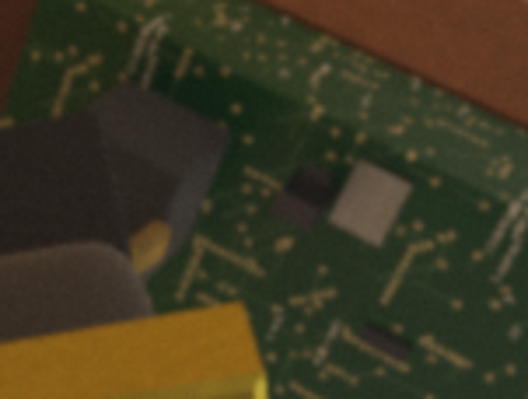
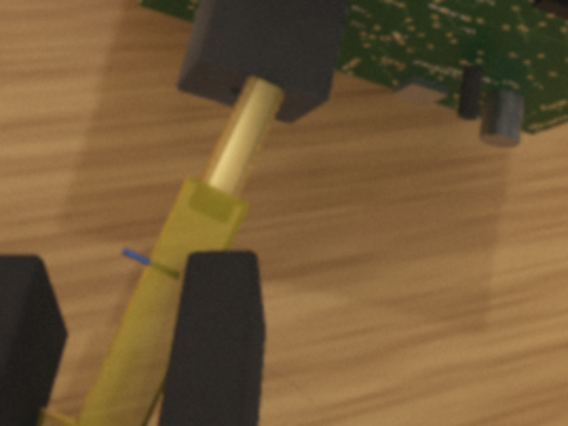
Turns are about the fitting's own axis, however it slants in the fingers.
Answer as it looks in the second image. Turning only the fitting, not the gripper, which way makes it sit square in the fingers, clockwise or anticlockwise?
anticlockwise
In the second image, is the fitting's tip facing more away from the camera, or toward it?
away
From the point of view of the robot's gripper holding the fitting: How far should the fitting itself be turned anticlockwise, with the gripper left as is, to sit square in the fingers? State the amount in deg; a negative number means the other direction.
25
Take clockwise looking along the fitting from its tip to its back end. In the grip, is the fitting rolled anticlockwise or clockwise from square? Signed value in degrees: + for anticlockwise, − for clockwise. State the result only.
25
